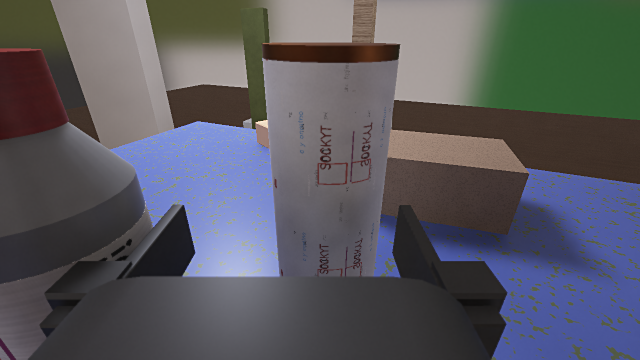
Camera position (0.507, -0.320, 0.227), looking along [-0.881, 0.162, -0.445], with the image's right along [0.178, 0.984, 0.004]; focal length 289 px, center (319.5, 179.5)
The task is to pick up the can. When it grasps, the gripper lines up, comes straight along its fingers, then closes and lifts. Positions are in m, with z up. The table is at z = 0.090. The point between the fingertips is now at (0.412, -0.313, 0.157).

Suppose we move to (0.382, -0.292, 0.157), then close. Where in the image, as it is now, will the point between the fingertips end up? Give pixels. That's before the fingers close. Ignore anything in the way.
(328, 191)

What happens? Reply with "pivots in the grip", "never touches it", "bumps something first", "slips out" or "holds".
holds
